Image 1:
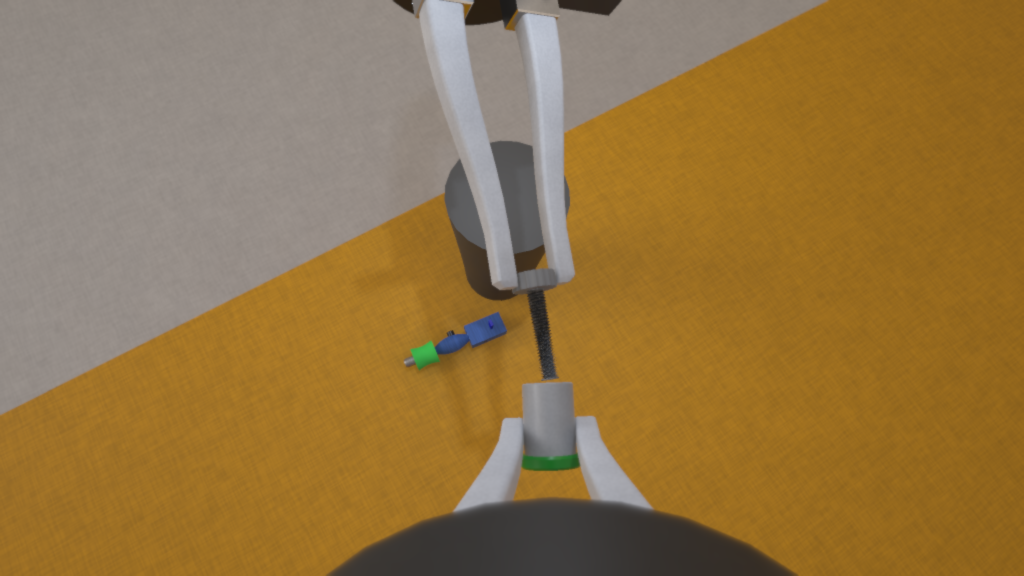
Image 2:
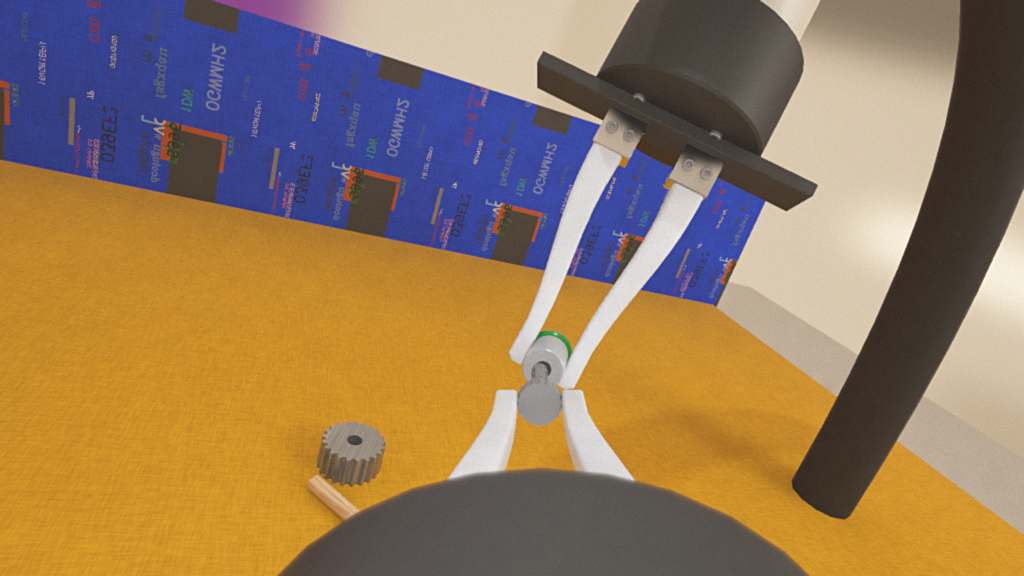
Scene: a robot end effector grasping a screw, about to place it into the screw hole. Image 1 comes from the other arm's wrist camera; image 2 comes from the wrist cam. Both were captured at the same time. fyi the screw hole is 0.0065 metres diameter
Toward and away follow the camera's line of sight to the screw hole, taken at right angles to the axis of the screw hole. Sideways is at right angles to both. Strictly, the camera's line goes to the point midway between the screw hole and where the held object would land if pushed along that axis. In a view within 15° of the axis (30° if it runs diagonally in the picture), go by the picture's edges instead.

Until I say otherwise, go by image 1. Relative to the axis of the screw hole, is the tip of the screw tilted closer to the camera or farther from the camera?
farther
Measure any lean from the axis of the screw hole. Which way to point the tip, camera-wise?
Toward the camera.
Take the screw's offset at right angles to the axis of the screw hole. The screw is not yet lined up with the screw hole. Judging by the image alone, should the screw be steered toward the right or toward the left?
Toward the left
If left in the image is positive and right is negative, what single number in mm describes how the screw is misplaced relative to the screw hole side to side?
-1.0 mm
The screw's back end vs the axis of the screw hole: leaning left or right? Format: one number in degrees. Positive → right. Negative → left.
-7
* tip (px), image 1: [550, 379]
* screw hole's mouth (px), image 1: [547, 383]
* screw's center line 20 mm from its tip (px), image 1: [539, 316]
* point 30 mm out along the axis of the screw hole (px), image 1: [542, 288]
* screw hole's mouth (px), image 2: [542, 369]
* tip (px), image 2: [539, 370]
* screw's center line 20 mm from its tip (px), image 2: [539, 389]
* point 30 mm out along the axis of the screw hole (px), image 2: [531, 396]
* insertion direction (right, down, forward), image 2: [0.17, -0.15, 0.97]
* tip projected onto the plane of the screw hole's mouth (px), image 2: [539, 369]
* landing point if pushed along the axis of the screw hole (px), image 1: [550, 383]
